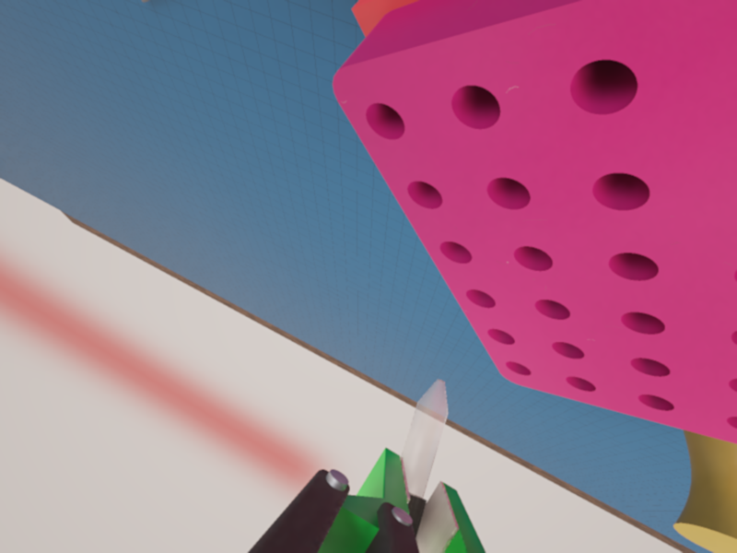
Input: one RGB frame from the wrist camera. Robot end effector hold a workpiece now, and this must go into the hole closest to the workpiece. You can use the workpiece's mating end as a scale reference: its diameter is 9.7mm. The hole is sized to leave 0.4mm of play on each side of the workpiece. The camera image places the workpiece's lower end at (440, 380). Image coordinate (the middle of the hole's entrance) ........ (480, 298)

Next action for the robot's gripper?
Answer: Swing the workpiece's rear end 8° left and 6° towards the camera, pivoting on its leading end. Shift the workpiece 3.3 mm towards the camera. Then guide it straight in.
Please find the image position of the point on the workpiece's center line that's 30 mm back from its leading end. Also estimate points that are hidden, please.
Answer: (411, 477)
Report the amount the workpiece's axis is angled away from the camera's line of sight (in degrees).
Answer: 79°
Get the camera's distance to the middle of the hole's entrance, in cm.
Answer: 15.9 cm
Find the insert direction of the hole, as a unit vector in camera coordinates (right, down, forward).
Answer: [0.47, -0.78, 0.41]
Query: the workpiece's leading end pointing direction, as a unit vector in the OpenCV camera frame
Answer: [0.34, -0.88, 0.34]
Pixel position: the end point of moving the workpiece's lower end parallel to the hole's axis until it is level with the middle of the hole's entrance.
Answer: (477, 302)
